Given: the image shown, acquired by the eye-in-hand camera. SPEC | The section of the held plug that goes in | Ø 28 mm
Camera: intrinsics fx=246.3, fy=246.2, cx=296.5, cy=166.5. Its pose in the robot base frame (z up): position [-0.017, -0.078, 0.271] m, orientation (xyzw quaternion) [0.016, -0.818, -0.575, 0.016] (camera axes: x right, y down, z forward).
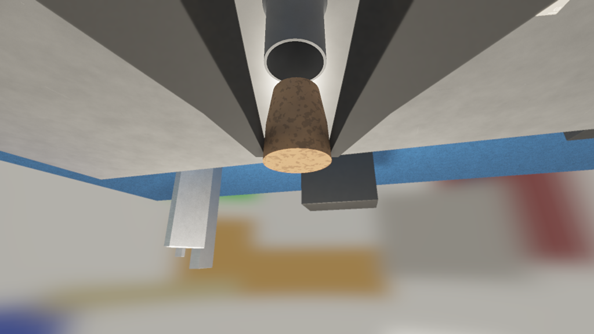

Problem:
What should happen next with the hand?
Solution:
It's lined up and straight, so push it straight in.
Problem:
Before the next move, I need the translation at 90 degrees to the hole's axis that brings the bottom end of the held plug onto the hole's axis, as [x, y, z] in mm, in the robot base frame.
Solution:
[0.4, 0.0, 0.0]
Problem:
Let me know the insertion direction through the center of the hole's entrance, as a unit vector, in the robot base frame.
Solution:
[0.00, 0.00, -1.00]
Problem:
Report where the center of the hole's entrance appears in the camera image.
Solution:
(295, 64)
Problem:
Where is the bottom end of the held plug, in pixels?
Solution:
(296, 93)
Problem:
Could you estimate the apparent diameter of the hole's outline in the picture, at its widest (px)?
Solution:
57
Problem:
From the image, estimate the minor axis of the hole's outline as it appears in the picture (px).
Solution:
42
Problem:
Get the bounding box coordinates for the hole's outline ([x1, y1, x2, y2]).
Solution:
[266, 41, 323, 83]
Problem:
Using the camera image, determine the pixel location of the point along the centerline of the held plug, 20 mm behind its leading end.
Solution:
(296, 129)
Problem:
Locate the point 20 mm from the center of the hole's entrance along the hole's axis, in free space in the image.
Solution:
(295, 97)
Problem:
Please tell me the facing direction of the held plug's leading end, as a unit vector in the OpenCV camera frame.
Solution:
[-0.01, -0.94, 0.34]
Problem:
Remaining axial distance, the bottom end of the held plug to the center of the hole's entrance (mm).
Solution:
17 mm
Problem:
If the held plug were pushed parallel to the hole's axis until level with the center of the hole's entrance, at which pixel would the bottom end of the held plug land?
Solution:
(295, 64)
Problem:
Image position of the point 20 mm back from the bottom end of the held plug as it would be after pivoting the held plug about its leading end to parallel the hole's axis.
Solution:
(296, 129)
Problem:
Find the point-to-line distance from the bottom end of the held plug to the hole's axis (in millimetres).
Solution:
0
